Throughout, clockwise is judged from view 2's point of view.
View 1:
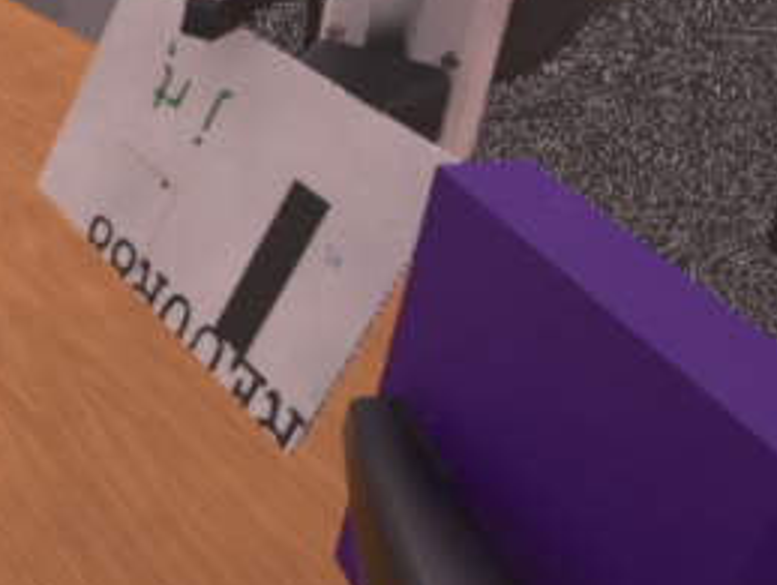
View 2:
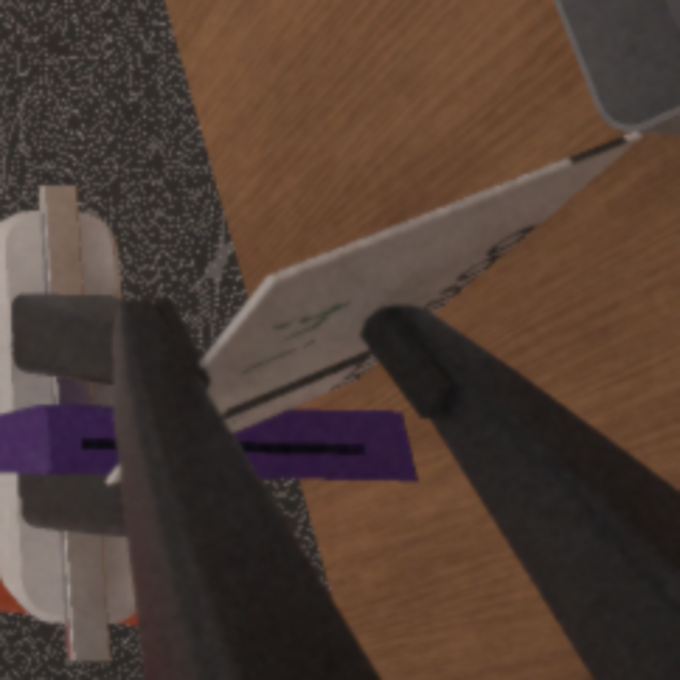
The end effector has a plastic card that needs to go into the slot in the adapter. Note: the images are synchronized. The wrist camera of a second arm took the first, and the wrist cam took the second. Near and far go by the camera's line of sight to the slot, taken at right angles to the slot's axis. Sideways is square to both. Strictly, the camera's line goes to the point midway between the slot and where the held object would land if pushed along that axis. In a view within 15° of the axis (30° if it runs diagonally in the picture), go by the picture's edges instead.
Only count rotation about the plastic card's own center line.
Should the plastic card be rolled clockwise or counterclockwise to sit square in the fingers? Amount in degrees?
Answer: clockwise, 20°

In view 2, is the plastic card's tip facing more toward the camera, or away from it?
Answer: away
